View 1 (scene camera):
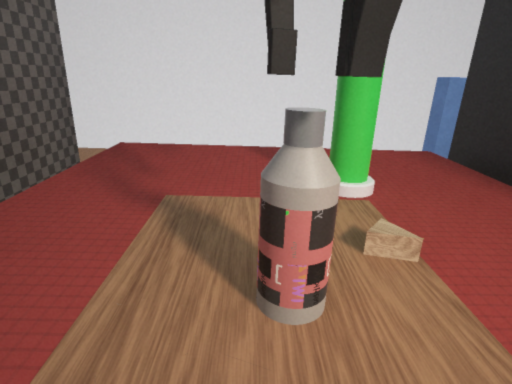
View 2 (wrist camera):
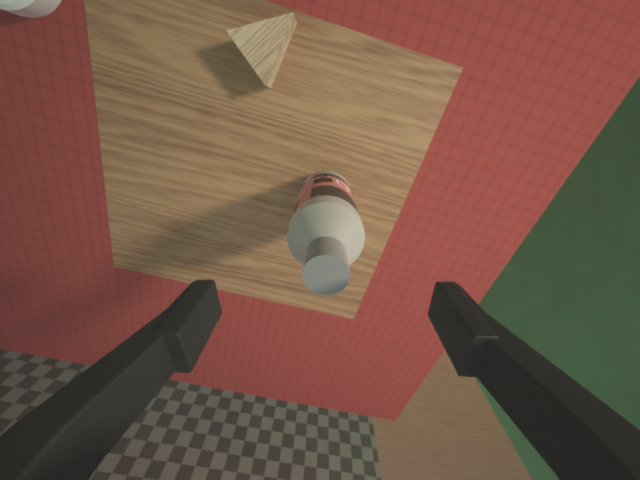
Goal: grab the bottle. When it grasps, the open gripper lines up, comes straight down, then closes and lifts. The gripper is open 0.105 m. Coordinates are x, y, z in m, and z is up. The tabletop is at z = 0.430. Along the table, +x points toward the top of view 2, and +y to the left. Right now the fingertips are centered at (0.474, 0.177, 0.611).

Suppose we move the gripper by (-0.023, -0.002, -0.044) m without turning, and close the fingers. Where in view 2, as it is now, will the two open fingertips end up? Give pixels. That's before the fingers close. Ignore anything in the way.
(251, 282) and (403, 283)

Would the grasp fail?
Yes.
